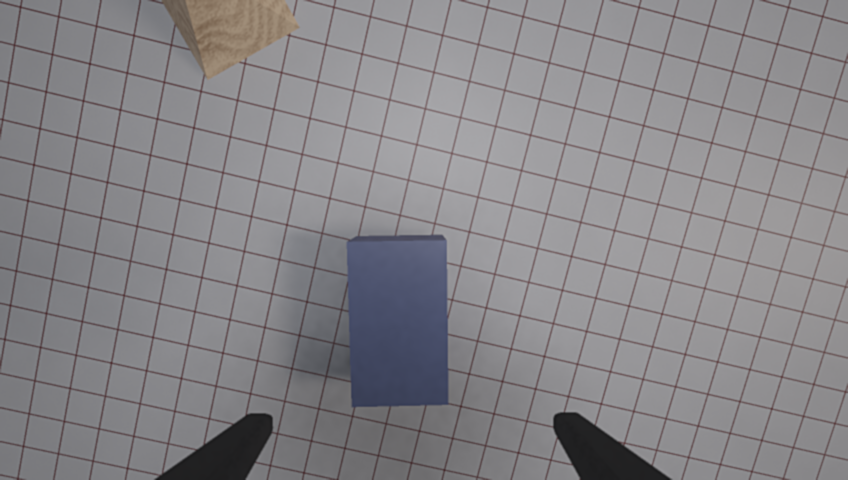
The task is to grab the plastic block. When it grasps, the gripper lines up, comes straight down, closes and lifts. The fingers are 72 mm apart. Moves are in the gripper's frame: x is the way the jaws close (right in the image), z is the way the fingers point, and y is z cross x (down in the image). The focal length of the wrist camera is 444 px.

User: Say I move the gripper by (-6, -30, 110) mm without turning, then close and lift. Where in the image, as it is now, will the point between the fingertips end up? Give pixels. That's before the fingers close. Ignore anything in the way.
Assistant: (403, 254)

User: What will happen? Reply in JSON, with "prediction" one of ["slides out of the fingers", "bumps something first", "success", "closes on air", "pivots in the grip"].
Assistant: {"prediction": "success"}

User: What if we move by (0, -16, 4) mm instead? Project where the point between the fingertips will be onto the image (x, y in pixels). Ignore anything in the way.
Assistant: (414, 355)

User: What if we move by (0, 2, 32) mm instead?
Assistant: (414, 381)
